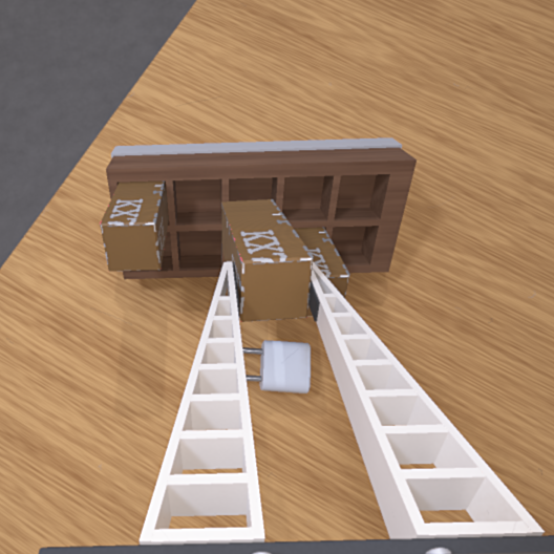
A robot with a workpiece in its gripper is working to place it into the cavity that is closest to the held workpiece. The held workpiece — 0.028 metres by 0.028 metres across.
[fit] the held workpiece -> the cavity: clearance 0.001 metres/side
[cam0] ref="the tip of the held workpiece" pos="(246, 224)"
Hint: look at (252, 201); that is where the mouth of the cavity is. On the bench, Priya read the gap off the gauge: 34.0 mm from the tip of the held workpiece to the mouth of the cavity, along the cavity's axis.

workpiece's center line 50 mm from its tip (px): (262, 261)
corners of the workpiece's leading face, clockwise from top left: (223, 203), (270, 200), (268, 244), (223, 247)
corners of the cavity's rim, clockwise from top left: (228, 178), (277, 177), (274, 222), (228, 224)
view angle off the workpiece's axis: 21.6°
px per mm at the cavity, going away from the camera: 1.5
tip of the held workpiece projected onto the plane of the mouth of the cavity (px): (241, 201)
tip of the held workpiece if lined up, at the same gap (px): (258, 224)

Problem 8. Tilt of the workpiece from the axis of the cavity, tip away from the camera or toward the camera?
away

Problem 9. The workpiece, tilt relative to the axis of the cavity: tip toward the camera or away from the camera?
away

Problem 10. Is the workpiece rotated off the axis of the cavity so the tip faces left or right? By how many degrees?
left, 4.8°

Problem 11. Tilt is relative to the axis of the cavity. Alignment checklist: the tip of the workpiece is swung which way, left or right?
left

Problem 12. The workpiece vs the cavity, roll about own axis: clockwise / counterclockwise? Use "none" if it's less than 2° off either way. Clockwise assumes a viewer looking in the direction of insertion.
none

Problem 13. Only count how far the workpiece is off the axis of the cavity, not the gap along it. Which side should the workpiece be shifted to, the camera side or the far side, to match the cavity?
The far side, 2 mm.

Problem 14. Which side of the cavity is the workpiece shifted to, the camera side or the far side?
The camera side, 2 mm.
